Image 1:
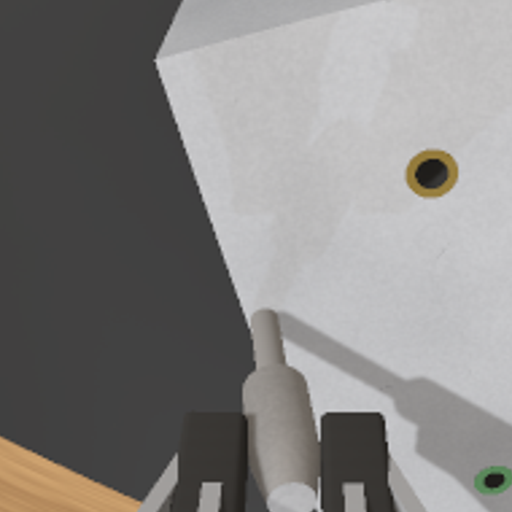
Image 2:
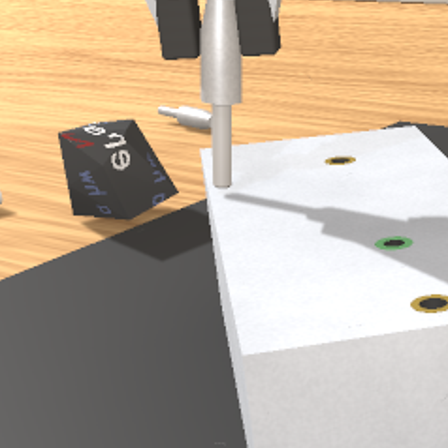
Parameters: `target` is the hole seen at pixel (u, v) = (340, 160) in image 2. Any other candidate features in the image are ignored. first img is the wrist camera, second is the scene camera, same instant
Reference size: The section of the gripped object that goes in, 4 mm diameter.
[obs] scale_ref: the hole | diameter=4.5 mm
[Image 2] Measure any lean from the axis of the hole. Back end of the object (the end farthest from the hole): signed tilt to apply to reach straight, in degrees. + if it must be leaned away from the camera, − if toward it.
-3°
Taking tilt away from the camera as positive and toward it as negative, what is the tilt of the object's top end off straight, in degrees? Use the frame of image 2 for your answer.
+3°
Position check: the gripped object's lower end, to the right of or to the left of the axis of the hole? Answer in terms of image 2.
left
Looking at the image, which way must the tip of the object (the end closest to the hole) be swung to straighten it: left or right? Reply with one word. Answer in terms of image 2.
right
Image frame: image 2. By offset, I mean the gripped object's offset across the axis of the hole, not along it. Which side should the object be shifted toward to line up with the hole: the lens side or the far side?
the far side
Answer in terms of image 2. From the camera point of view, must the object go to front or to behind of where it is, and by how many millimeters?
To behind, 17.7 mm
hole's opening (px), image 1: (432, 173)
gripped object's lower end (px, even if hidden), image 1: (264, 318)
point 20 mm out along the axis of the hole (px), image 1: (455, 249)
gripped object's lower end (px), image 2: (222, 186)
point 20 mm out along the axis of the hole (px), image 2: (332, 73)
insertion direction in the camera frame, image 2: [0.04, 0.92, 0.39]
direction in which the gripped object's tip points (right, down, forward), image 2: [-0.06, 0.94, 0.33]
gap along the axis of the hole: 1.6 mm
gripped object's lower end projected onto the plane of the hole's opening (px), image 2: (223, 193)
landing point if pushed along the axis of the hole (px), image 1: (264, 312)
